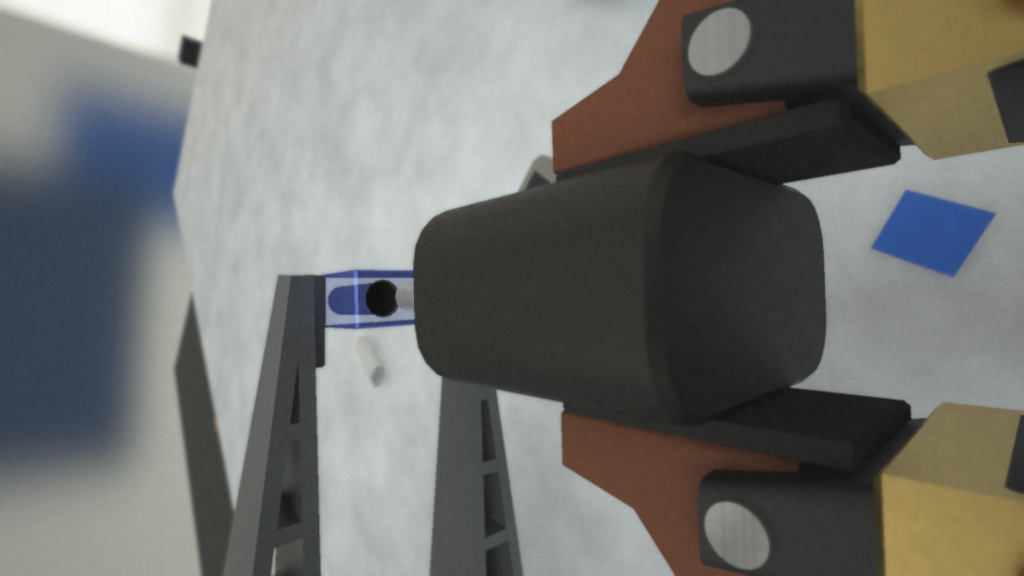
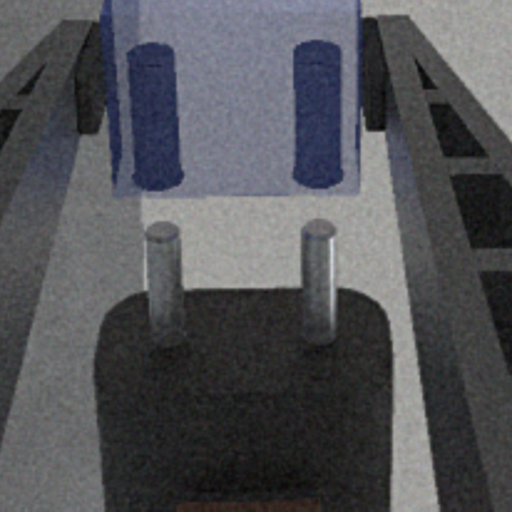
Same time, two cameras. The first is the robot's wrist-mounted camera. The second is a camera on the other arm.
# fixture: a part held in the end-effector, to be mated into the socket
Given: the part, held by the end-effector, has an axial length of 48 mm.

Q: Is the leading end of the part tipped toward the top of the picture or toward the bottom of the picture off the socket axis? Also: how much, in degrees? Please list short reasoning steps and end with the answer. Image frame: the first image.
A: Leading end at (457, 295)
30 mm back along its center line: (604, 290)
If it were straight, that would be at (604, 287)
The difference has a component of 2.9 px toward the bottom of the picture
At about 8.35 px/mm, that's 2.9 / 8.35 = 0.3 mm
Its rear end leans asin(0.3 / 30) = 1° that way, so its leading end points toward the top of the picture
Answer: Up, 1 degree
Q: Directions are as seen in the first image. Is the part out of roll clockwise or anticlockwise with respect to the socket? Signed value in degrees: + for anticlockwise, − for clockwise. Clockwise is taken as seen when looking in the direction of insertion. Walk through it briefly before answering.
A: Across its leading end, its midline runs from (456, 282) to (457, 307)
Matched to the socket, that would run from (456, 282) to (457, 307)
So it's rolled about 0°
Answer: 0
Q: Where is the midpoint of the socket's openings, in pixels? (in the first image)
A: (432, 296)
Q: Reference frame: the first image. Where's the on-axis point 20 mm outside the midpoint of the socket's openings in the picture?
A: (507, 293)
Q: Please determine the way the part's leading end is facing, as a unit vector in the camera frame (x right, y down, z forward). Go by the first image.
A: [-0.67, 0.03, 0.75]
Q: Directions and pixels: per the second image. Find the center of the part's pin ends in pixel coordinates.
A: (240, 227)
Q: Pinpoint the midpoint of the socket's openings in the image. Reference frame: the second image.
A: (238, 175)
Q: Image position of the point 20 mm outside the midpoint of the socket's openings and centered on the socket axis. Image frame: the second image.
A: (242, 310)
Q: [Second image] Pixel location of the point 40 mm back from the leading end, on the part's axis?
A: (248, 479)
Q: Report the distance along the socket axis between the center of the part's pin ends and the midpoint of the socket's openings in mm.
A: 7.6 mm
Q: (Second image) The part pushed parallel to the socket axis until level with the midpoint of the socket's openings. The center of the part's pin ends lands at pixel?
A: (238, 174)
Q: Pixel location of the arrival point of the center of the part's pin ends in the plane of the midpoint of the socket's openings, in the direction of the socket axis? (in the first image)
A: (431, 296)
